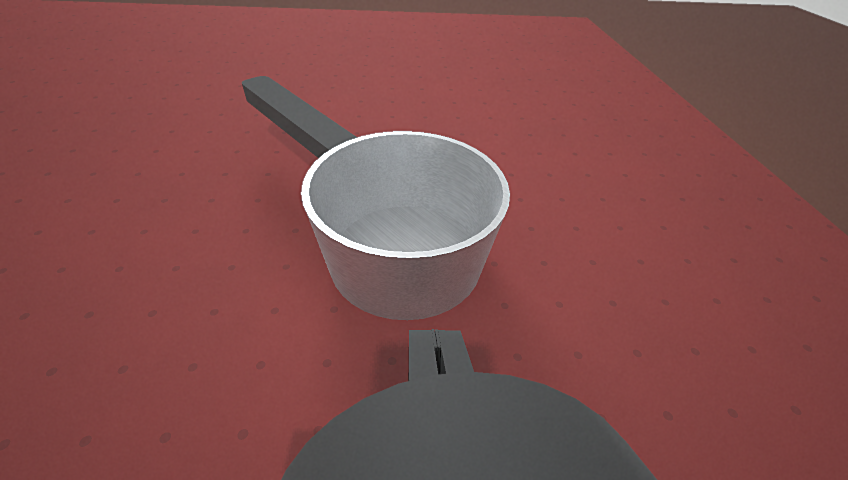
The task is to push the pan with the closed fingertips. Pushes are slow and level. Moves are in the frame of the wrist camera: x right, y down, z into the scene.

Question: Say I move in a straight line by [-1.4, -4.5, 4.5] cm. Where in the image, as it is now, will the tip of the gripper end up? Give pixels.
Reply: [405, 241]

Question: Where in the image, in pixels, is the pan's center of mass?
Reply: [394, 219]

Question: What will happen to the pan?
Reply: It slides along with almost no turn.

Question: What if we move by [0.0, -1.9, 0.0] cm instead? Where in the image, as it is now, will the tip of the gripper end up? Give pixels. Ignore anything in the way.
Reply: [433, 304]

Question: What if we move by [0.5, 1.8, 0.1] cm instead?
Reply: [445, 392]

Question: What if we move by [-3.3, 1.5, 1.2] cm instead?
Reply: [358, 377]

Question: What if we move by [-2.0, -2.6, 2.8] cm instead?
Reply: [390, 281]
